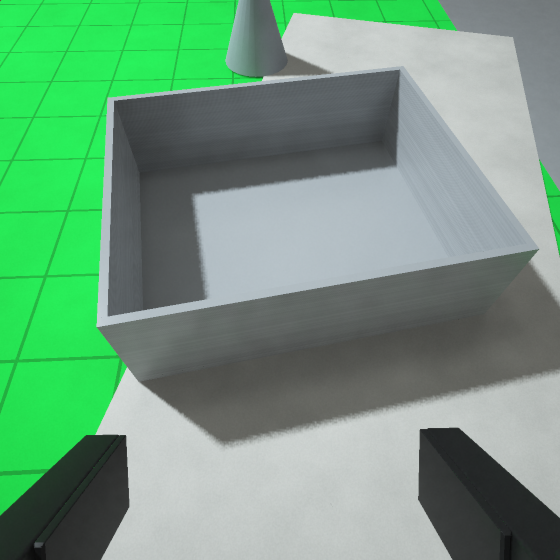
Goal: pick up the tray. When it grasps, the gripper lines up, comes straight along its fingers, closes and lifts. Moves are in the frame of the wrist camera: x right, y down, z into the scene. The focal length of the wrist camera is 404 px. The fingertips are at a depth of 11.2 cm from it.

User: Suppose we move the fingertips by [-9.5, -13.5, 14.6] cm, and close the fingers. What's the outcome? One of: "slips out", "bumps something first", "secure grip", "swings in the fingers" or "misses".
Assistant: secure grip

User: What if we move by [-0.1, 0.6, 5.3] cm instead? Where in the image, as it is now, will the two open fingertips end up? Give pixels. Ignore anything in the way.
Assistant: [174, 422] and [371, 418]

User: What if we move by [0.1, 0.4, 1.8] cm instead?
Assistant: [153, 457] and [403, 452]

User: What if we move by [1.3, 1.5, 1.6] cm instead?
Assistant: [188, 495] and [441, 489]
